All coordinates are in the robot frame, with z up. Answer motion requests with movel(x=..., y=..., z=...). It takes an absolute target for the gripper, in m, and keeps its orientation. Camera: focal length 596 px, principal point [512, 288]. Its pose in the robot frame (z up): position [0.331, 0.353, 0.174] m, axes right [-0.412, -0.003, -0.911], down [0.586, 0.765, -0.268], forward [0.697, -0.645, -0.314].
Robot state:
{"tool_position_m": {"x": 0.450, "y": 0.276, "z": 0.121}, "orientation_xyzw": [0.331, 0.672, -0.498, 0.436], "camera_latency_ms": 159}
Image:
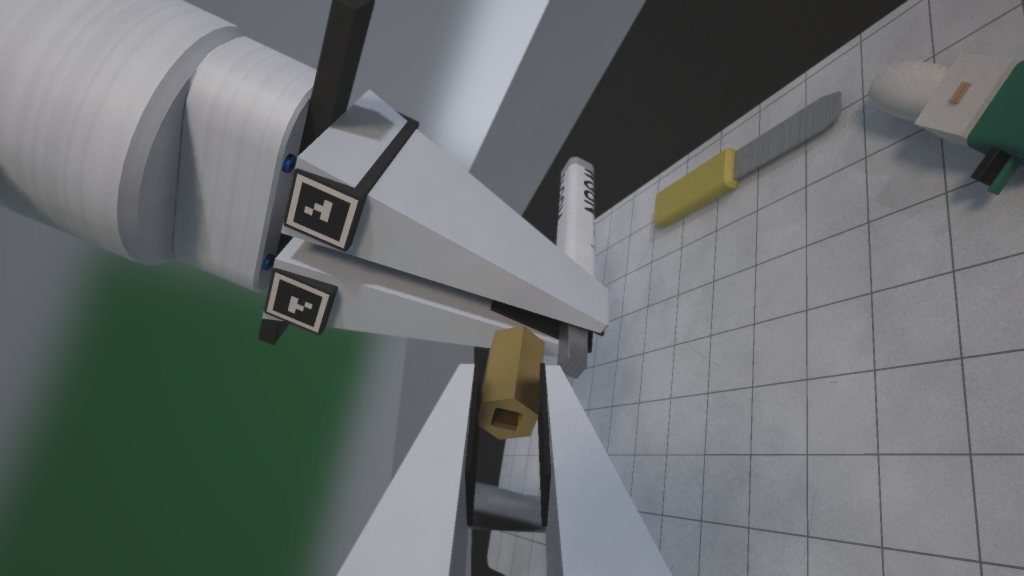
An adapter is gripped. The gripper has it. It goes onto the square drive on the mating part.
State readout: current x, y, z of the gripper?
{"x": 0.450, "y": 0.276, "z": 0.121}

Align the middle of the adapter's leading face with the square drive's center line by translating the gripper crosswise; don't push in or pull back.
movel(x=0.450, y=0.279, z=0.104)

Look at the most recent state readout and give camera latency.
159 ms
